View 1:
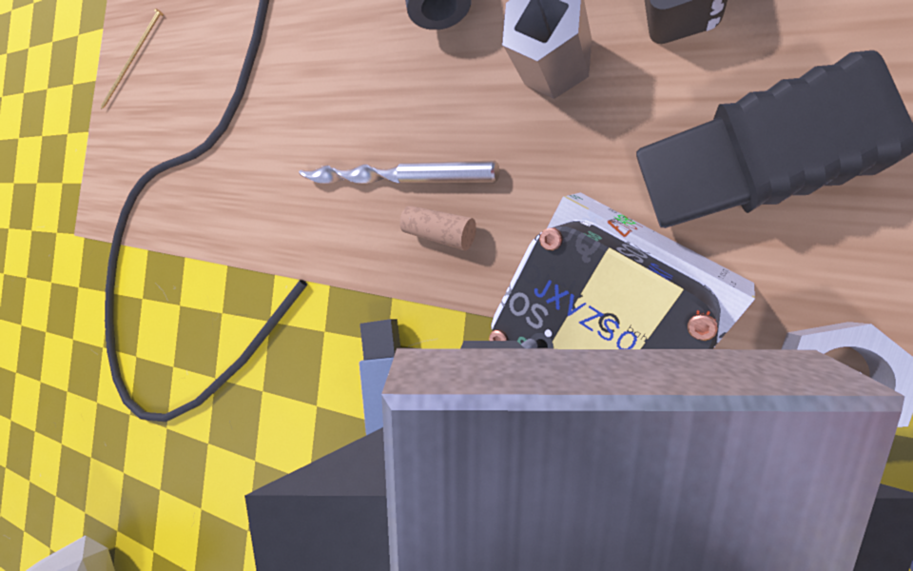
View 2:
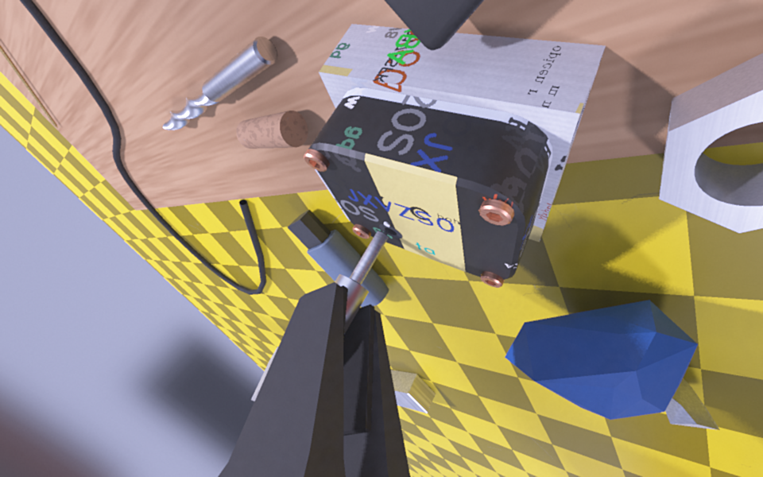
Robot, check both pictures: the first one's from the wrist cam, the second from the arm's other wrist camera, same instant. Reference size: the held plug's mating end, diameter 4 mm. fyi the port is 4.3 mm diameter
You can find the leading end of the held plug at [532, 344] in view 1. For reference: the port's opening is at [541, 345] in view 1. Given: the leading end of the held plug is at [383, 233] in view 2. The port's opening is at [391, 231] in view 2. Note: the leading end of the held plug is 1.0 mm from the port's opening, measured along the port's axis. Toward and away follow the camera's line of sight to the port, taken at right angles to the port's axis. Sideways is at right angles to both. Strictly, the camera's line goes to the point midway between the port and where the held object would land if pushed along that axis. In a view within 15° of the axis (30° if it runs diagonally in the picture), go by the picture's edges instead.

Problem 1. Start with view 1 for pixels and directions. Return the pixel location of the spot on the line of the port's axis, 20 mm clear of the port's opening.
[514, 369]
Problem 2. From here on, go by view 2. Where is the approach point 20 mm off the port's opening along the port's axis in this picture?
[360, 289]
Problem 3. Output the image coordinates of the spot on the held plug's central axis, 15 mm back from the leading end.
[359, 274]
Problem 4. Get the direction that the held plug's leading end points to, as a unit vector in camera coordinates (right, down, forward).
[0.49, -0.83, 0.26]
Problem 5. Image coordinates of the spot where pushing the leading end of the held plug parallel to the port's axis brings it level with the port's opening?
[385, 230]
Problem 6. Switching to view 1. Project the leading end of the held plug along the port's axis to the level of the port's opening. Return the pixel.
[533, 343]
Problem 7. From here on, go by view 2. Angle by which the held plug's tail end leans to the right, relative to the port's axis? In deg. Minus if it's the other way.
-2
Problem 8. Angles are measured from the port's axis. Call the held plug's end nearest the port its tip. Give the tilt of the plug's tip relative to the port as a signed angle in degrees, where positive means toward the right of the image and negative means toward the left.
+2°
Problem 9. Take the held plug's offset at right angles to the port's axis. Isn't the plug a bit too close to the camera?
No
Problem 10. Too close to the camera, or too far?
Too far.
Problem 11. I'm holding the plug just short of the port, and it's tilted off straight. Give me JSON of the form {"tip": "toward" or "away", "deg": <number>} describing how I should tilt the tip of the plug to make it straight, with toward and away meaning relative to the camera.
{"tip": "away", "deg": 3}
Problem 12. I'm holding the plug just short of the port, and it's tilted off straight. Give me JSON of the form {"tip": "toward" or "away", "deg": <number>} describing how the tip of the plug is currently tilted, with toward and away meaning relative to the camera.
{"tip": "toward", "deg": 3}
